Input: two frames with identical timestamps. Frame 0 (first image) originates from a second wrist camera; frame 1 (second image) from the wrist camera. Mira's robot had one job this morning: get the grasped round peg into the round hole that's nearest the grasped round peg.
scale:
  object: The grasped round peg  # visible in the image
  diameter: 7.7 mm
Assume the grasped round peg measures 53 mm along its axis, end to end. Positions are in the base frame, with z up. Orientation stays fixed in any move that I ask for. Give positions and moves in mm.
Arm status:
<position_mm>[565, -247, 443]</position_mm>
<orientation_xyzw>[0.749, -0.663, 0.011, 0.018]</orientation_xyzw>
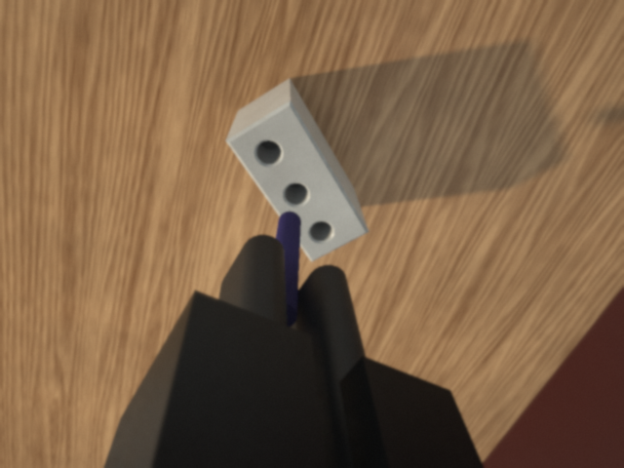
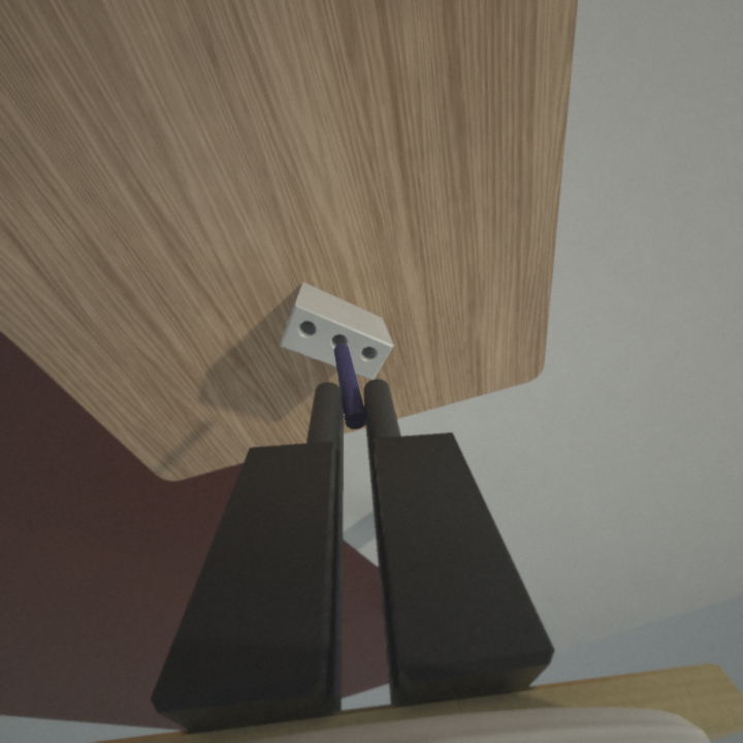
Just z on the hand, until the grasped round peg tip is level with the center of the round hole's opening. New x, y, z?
[565, -247, 426]

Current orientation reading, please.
[0.749, -0.663, 0.011, 0.018]

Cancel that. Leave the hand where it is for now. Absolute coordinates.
[565, -247, 443]
